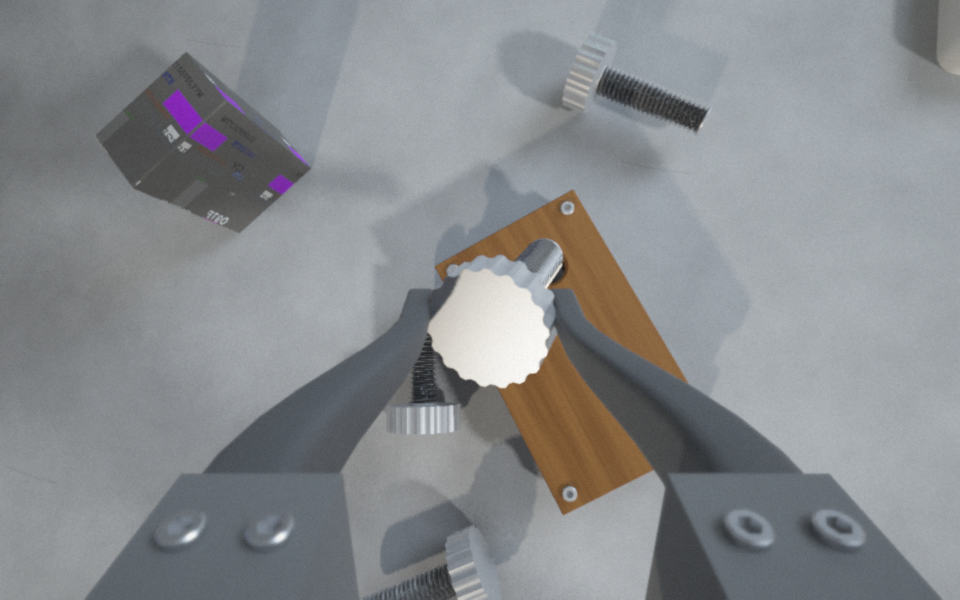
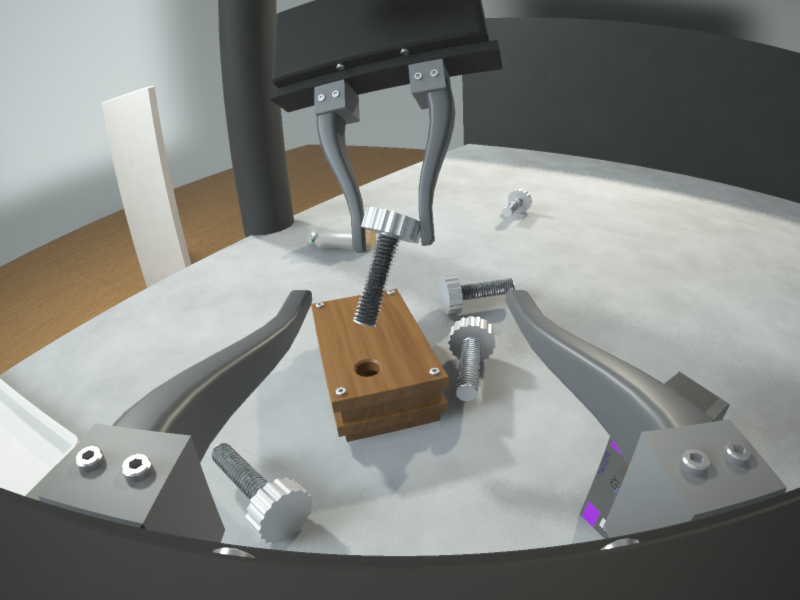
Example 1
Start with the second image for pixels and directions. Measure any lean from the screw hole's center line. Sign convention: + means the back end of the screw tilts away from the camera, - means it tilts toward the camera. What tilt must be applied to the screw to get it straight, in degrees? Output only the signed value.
-24
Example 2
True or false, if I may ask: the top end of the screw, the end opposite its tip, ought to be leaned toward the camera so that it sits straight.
True
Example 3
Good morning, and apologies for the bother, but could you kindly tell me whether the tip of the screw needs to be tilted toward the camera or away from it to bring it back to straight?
Away
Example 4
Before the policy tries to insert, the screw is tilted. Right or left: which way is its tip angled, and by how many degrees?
Left, 22 degrees
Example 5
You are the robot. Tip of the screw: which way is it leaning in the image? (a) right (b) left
b
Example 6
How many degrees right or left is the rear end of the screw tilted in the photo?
22° right.
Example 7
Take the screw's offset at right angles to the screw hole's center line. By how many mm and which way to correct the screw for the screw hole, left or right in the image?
1 mm left
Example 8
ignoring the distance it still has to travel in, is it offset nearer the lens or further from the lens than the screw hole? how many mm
further from the lens, 2 mm
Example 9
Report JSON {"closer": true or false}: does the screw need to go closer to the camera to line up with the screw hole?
{"closer": true}
